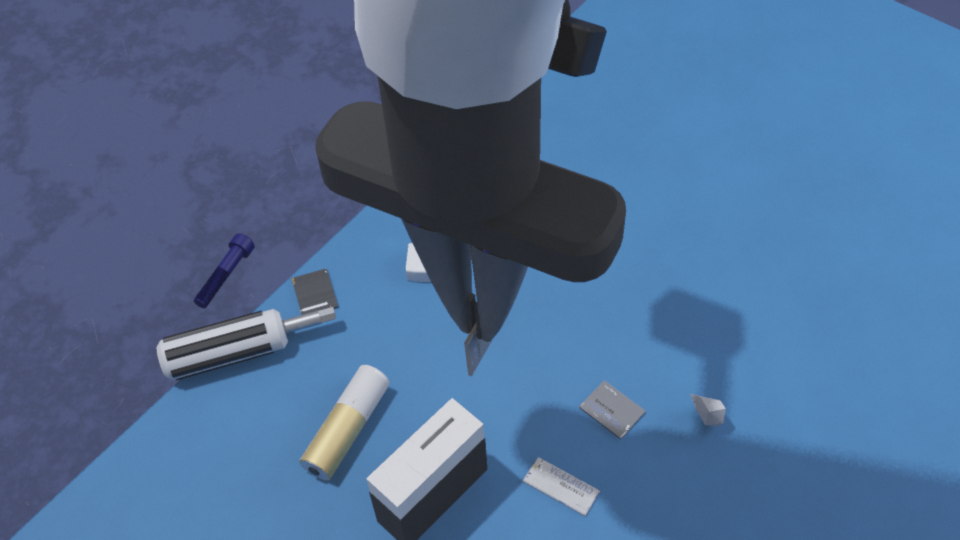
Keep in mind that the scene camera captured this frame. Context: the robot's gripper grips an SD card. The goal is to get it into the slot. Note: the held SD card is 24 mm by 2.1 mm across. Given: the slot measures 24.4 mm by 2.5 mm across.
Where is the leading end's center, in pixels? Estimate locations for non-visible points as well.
x=480, y=358

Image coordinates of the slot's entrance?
x=437, y=433

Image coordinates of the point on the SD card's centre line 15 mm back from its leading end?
x=478, y=342

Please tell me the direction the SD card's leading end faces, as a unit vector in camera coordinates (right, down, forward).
[0.06, 0.59, 0.80]

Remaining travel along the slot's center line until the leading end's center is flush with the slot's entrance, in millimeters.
34.1 mm

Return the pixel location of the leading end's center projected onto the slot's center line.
x=433, y=403

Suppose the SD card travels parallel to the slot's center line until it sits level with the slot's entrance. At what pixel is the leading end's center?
x=482, y=389

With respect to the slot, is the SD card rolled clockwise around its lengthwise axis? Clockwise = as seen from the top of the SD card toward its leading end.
No

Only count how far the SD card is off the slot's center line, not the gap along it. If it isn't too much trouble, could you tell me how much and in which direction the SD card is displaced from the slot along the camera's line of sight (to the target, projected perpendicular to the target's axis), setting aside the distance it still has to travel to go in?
23.5 mm away from the camera

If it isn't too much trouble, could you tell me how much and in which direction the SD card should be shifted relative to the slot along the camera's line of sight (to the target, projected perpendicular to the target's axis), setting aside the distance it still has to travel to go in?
23.5 mm toward the camera
